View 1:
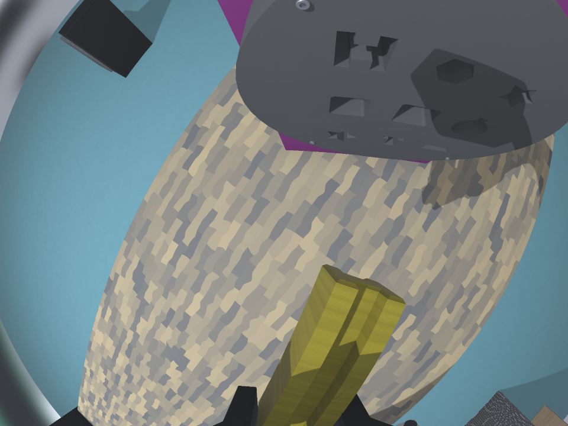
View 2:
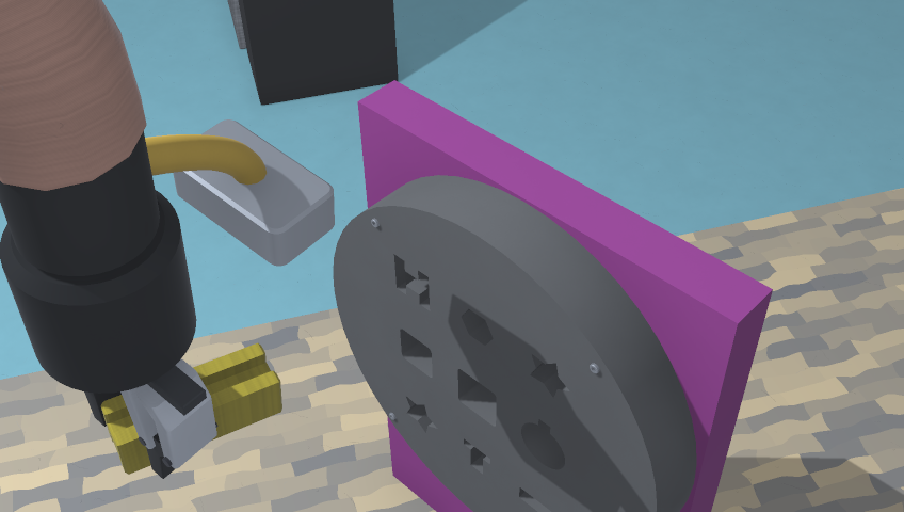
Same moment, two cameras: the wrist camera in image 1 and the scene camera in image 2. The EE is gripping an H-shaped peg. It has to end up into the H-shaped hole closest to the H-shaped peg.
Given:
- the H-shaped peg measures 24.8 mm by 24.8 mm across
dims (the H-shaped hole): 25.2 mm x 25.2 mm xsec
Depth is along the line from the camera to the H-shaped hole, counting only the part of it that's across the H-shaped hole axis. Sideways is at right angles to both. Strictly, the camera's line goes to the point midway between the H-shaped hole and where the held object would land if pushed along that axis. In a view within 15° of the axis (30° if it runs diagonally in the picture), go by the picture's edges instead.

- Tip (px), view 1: (362, 280)
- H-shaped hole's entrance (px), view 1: (363, 52)
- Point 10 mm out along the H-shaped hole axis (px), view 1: (365, 70)
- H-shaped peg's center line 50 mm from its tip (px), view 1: (306, 391)
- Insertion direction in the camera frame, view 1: [0.08, -1.00, 0.02]
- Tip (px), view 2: (271, 376)
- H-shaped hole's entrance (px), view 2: (412, 282)
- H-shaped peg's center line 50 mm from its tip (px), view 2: (169, 417)
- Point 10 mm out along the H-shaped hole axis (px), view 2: (398, 292)
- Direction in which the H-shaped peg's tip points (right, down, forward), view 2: [0.87, -0.32, 0.38]
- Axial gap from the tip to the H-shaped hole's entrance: 0.093 m
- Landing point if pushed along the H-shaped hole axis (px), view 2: (411, 275)
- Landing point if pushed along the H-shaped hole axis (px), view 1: (366, 45)
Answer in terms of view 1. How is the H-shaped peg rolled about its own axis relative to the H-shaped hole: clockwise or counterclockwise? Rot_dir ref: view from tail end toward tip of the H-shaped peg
Clockwise
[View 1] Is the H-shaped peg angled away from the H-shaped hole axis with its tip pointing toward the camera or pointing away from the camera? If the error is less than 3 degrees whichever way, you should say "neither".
Away
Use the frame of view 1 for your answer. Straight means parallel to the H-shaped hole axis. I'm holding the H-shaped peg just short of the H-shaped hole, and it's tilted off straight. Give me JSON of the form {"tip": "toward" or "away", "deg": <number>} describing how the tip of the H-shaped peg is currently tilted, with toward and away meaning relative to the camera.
{"tip": "away", "deg": 6}
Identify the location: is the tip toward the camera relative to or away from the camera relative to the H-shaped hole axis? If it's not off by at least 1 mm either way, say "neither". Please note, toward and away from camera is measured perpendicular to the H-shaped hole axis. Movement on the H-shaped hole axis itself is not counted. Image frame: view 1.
Toward
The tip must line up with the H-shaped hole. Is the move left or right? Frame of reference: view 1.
Left
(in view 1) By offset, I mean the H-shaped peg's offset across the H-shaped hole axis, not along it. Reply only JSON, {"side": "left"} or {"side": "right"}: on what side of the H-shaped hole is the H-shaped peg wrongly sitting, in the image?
{"side": "right"}
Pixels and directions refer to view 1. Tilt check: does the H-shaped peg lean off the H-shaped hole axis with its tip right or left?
Right
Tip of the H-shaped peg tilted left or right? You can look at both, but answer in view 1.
Right
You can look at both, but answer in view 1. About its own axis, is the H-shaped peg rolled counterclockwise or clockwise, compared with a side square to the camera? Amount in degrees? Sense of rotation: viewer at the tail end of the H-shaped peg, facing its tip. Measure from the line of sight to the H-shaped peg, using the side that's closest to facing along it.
Clockwise, 23 degrees
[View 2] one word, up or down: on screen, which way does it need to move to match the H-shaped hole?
down
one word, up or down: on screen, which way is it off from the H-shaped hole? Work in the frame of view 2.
up
